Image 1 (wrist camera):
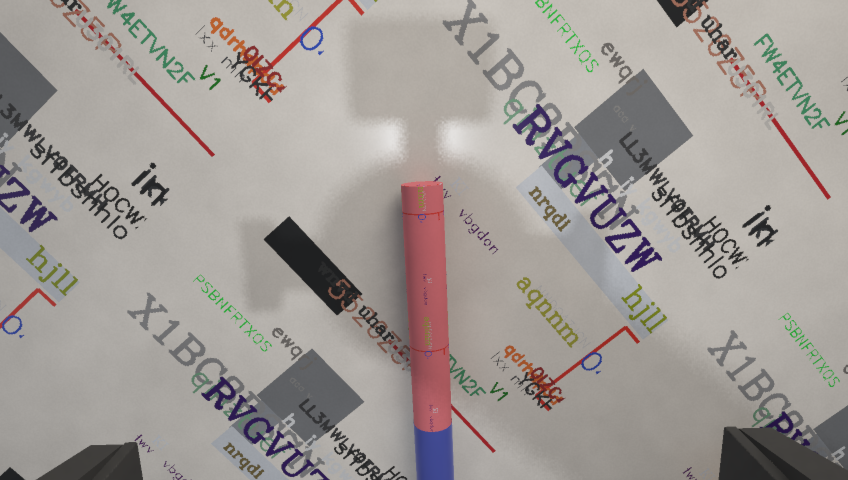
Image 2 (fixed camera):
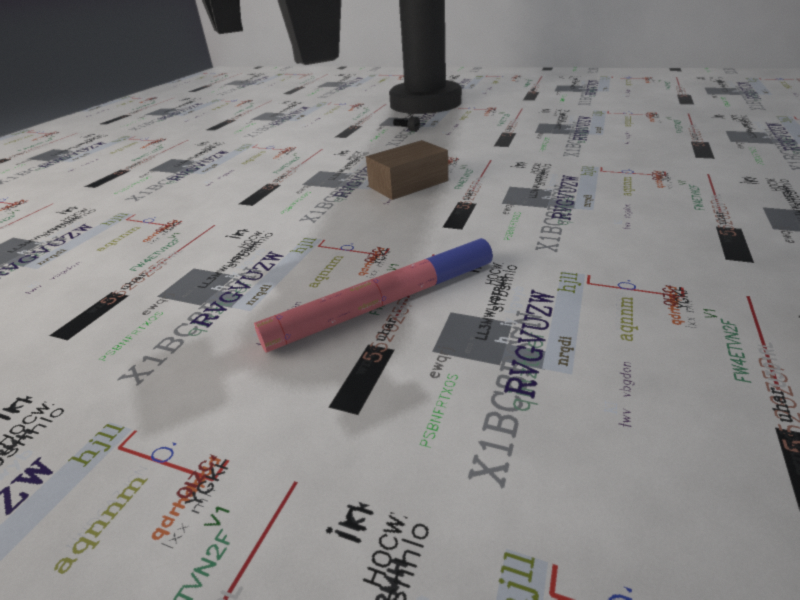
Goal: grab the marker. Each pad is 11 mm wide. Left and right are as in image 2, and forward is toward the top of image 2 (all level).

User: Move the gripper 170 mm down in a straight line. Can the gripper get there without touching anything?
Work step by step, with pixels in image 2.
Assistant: Path of the gripper's tip: (263, 43) to (331, 375)
Height above the table: 134 mm to -36 mm
After 135 mm, a finger hits the table at (282, 288).
Answer: No.
